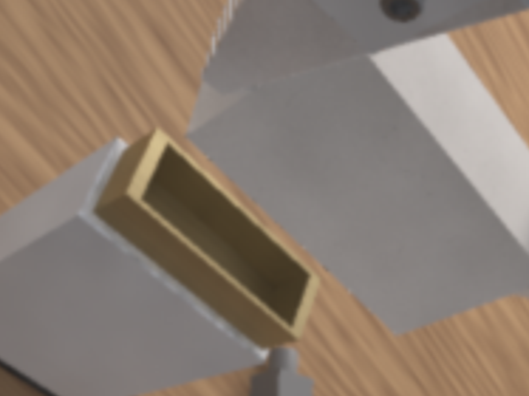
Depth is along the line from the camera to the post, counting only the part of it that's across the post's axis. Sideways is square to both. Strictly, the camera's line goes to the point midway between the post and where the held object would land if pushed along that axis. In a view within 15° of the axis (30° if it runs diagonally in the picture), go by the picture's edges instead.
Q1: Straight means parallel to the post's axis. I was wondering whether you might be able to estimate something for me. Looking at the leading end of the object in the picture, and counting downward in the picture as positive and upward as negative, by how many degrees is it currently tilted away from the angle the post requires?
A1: +3°
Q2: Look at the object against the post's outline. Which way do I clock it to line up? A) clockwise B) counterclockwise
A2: A
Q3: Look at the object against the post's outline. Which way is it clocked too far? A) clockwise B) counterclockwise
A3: B
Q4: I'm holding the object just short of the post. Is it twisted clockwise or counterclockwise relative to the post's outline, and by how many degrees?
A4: Counterclockwise, 2 degrees.
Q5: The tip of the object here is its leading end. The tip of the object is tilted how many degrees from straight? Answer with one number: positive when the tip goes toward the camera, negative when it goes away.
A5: +8°
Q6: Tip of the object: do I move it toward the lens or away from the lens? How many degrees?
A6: Away from the lens, 8°
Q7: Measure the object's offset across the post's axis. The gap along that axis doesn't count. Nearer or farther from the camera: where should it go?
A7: farther
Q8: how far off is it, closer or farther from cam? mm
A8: closer, 6.4 mm
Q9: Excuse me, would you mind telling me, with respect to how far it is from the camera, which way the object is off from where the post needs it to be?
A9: Too near the camera
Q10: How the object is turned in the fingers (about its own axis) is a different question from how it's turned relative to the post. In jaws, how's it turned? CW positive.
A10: +7°
